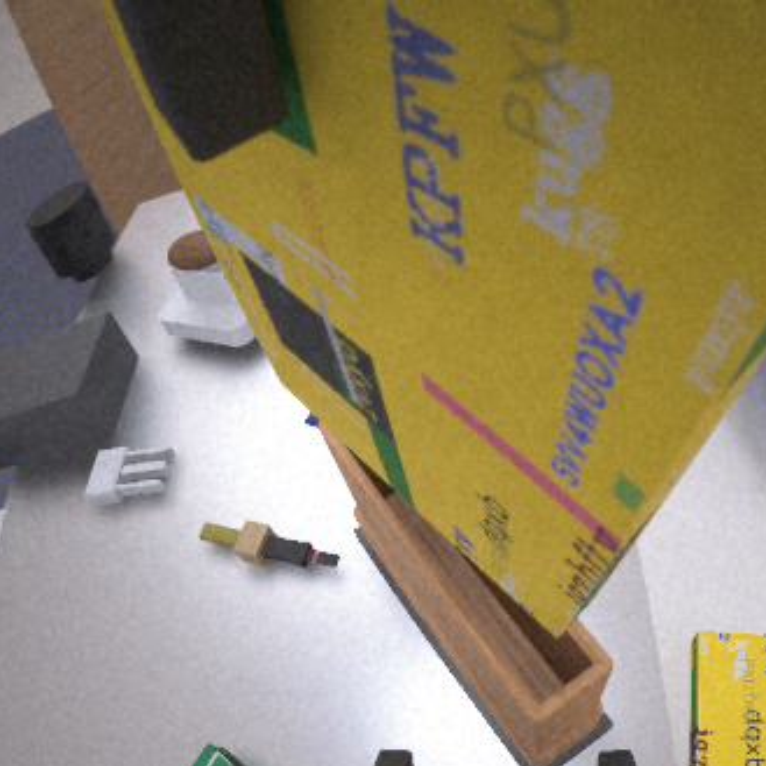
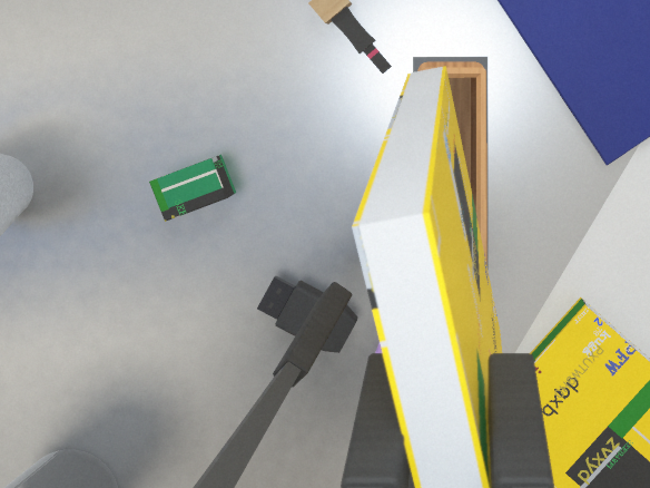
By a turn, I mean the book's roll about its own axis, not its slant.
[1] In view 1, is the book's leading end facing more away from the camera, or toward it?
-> away
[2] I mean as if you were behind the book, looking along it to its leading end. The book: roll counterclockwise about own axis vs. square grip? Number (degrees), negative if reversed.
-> 11
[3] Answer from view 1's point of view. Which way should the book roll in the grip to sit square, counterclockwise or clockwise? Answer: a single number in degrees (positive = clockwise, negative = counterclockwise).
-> 11
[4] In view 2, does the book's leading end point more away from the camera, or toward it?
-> away
